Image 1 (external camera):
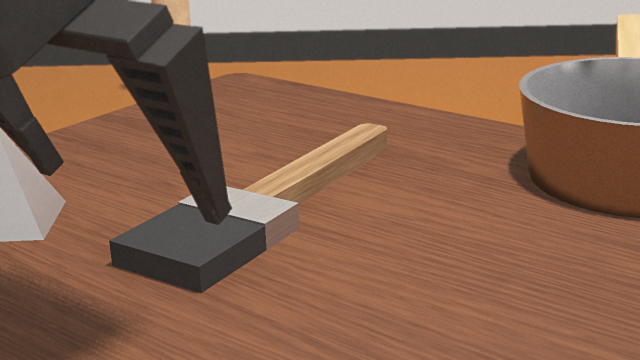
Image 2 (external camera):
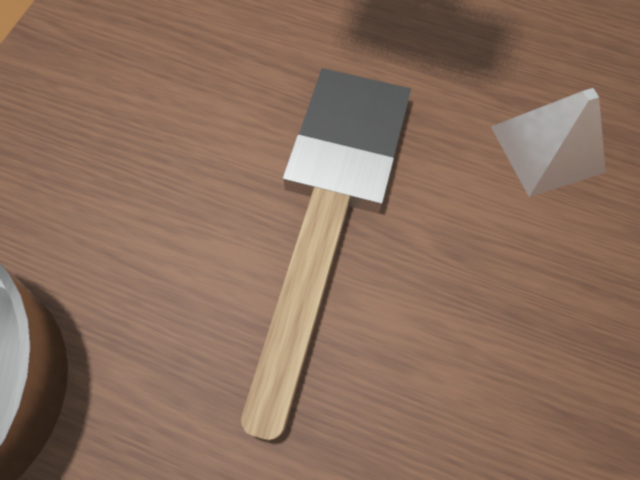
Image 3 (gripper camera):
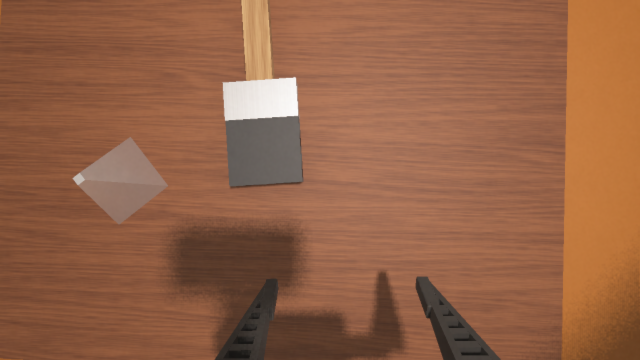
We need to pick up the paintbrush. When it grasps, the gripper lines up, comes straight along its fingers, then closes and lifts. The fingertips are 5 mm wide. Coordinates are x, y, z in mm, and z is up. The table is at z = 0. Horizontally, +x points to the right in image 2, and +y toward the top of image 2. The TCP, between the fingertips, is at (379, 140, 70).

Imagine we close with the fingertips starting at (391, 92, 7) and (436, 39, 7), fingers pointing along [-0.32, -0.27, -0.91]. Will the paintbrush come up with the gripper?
No
